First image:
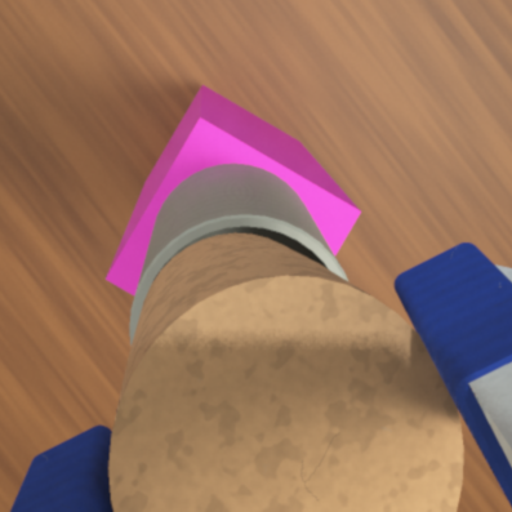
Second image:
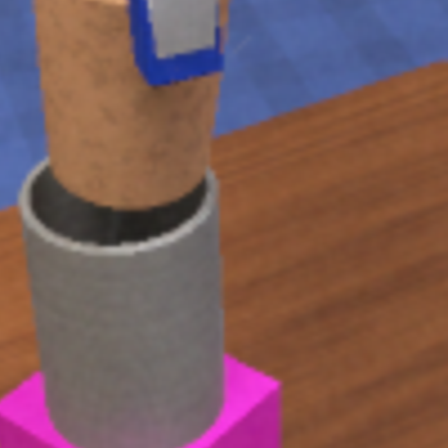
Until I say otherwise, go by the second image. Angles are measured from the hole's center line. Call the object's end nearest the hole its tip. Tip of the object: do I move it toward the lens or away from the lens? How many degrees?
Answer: Toward the lens, 6°
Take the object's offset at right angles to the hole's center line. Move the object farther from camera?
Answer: No
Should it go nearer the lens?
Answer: Yes
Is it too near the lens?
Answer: No
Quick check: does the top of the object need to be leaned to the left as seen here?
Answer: Yes.
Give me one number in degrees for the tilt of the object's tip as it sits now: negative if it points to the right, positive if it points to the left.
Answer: +4°
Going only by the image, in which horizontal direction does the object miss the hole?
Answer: Rightward
